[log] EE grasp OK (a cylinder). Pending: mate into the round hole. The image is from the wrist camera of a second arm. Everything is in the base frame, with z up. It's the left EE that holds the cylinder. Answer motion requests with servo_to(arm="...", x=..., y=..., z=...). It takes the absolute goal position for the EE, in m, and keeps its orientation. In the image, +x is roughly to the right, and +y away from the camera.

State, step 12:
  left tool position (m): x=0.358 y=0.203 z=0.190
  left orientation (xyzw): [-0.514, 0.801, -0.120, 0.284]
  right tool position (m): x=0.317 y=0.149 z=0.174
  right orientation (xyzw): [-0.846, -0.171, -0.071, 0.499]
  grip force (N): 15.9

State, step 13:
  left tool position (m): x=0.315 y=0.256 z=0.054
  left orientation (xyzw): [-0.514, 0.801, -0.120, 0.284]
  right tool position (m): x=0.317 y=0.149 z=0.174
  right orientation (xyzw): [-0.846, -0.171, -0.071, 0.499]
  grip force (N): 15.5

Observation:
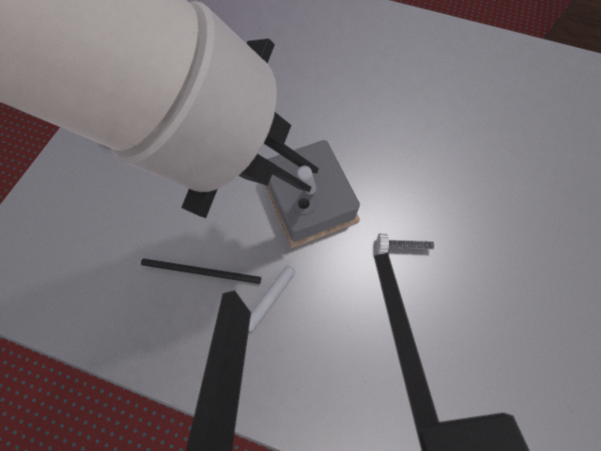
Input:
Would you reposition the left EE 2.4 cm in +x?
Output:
servo_to(arm="left", x=0.339, y=0.256, z=0.054)

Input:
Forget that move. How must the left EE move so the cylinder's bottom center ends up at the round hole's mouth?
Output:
servo_to(arm="left", x=0.310, y=0.243, z=0.051)
